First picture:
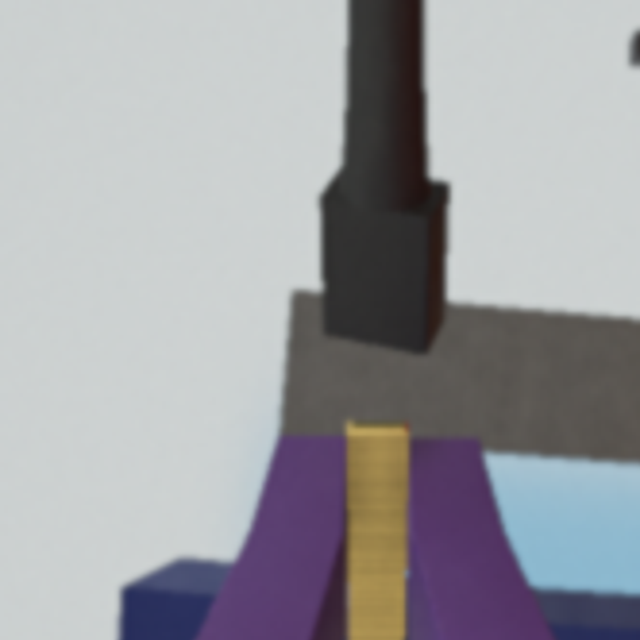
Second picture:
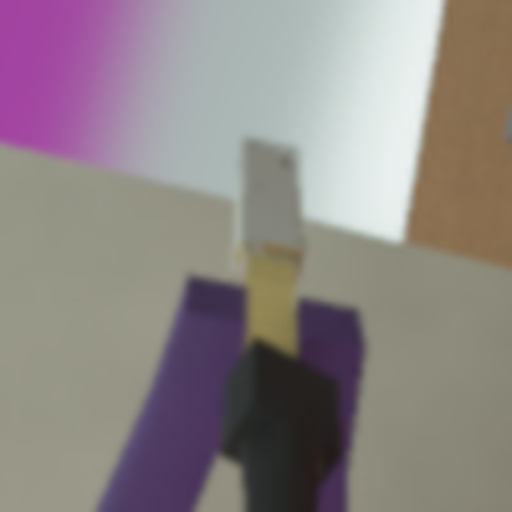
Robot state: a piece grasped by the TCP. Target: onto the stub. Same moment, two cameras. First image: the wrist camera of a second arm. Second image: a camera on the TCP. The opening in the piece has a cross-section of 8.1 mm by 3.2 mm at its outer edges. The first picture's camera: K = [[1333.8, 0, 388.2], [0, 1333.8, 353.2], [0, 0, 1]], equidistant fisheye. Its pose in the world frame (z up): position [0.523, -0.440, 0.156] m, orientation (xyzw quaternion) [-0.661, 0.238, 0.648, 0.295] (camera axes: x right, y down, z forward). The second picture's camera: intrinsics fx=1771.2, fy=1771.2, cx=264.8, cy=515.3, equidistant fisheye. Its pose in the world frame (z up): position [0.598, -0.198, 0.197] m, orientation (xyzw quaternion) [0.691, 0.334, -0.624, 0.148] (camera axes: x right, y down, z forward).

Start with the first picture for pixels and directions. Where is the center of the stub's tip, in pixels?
(378, 424)
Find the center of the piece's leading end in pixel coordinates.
(384, 327)
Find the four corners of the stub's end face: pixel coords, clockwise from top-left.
(352, 421), (403, 421), (404, 428), (352, 428)
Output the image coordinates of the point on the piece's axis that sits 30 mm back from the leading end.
(385, 101)
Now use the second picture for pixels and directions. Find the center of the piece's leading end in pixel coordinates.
(281, 381)
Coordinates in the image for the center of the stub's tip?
(268, 379)
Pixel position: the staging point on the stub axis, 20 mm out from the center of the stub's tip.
(268, 447)
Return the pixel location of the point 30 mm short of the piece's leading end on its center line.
(280, 502)
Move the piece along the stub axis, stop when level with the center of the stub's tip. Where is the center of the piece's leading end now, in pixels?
(281, 346)
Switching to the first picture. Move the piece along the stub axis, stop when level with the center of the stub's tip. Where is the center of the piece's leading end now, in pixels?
(383, 398)
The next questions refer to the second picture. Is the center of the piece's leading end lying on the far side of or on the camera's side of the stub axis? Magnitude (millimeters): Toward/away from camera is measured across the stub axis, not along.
Camera's side, 4.9 mm
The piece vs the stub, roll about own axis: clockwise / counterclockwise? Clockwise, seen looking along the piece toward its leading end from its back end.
Clockwise
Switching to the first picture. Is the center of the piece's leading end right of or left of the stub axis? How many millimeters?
Right, 0.6 mm
